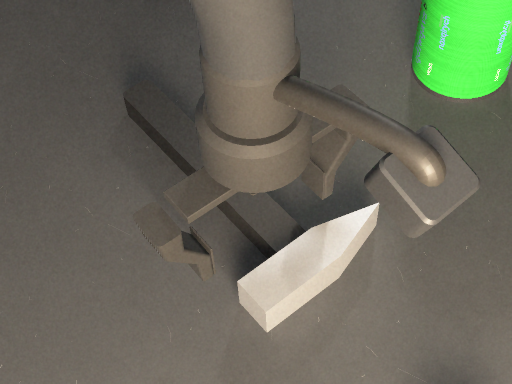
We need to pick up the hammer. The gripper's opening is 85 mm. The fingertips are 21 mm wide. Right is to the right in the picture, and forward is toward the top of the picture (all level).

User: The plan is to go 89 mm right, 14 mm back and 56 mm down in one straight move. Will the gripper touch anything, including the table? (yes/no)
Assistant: yes
